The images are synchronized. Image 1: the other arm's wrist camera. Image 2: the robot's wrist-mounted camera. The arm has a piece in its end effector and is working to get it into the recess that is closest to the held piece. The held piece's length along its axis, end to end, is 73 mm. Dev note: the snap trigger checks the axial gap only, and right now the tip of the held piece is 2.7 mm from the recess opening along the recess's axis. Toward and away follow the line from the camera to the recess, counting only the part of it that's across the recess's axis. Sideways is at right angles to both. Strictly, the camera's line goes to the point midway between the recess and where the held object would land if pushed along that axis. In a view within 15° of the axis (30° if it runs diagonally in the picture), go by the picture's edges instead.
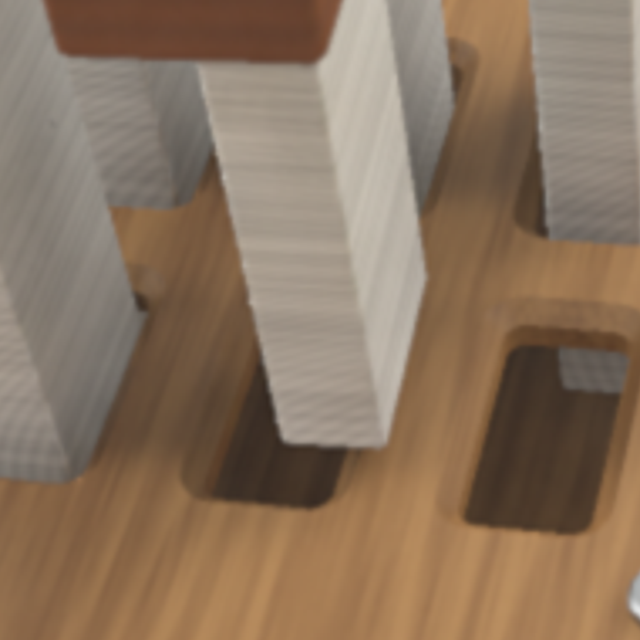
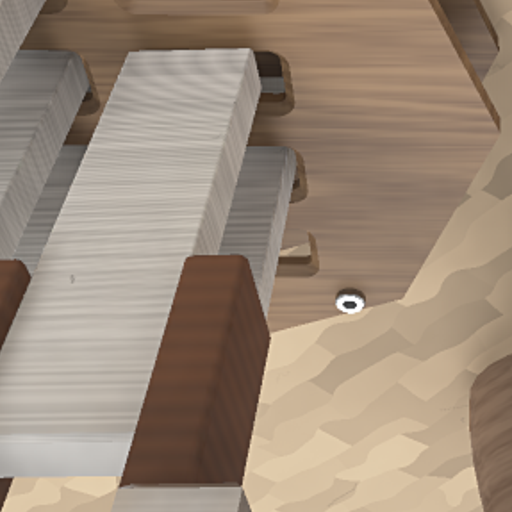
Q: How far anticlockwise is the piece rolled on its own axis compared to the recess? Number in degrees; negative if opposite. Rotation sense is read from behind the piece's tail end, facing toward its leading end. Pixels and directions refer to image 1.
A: 3

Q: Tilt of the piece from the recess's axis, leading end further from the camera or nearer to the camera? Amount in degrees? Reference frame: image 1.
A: 0 degrees

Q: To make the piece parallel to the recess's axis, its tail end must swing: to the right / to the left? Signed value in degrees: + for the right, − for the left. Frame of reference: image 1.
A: 0
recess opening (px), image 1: (294, 388)
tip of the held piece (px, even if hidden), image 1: (356, 361)
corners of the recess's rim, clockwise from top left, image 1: (264, 288), (387, 299), (325, 497), (195, 483)
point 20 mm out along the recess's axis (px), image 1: (257, 222)
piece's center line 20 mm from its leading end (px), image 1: (325, 189)
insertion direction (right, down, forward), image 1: [0.09, 0.60, 0.79]
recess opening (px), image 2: (214, 83)
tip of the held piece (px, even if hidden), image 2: (196, 68)
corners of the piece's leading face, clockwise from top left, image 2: (133, 51), (249, 48), (258, 83), (145, 86)
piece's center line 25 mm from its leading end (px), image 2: (161, 171)
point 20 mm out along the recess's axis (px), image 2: (189, 163)
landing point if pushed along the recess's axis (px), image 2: (200, 58)
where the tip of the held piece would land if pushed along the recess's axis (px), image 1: (360, 382)

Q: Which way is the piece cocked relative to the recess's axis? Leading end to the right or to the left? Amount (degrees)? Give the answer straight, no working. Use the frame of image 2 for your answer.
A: 0 degrees
